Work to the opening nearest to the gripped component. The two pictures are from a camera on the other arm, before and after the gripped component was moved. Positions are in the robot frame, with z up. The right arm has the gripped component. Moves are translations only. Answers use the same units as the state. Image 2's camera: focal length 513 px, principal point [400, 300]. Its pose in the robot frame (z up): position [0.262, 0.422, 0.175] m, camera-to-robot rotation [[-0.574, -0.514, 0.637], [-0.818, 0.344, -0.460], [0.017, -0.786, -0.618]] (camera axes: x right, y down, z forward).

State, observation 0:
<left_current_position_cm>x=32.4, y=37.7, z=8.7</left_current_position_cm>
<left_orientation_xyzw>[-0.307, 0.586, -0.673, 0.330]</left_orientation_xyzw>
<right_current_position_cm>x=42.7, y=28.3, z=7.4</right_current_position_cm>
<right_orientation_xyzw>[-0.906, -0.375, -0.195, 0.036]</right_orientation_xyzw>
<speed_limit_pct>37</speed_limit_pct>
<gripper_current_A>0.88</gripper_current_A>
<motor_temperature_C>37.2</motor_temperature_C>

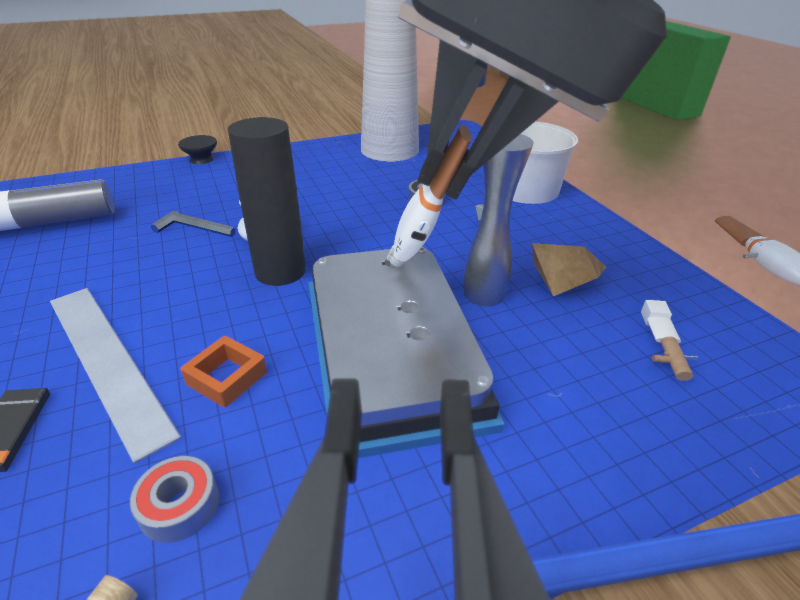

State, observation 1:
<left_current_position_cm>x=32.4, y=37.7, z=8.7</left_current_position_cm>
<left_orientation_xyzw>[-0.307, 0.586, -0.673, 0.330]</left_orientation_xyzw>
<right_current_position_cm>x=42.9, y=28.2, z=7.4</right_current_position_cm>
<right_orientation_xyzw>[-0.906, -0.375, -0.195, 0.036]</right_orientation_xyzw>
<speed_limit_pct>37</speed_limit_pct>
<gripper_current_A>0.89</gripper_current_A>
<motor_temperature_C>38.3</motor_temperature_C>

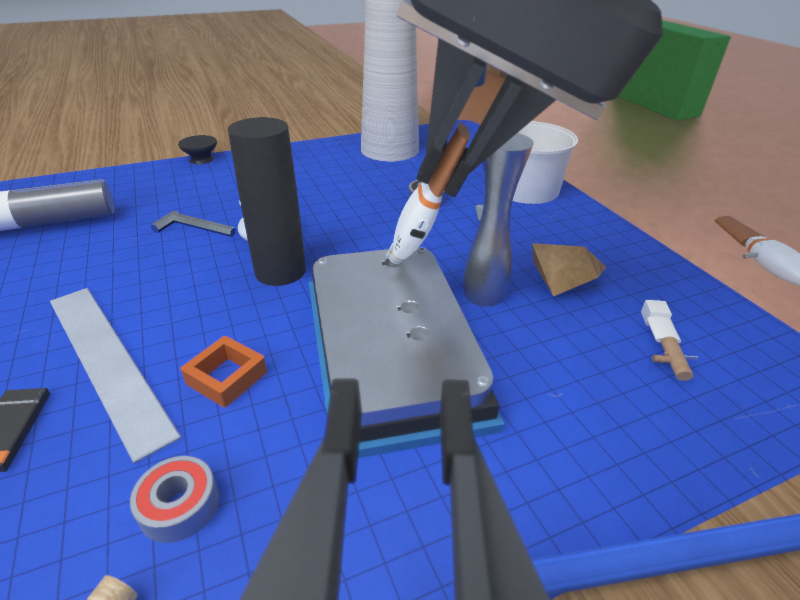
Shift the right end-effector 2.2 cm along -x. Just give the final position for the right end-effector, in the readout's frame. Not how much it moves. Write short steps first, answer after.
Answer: Now at x=42.9, y=28.2, z=7.4
Move by x=-2.2, y=0.0, z=0.0
x: 42.9 - 2.2 = 40.7
y: 28.2 + 0.0 = 28.2
z: 7.4 + 0.0 = 7.4
Answer: x=40.7, y=28.2, z=7.4

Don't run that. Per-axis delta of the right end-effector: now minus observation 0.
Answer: x=0.2, y=-0.1, z=0.0

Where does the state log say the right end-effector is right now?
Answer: x=42.9, y=28.2, z=7.4
